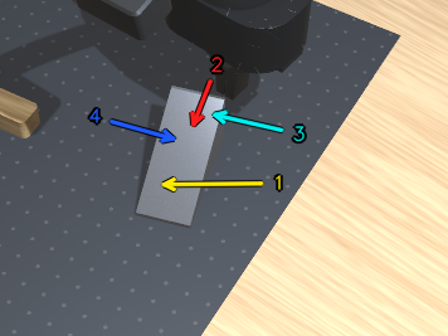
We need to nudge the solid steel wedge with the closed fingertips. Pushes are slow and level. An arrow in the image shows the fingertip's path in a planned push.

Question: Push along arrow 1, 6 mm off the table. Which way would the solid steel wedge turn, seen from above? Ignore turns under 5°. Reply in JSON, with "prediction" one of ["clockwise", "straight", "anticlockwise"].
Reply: {"prediction": "clockwise"}
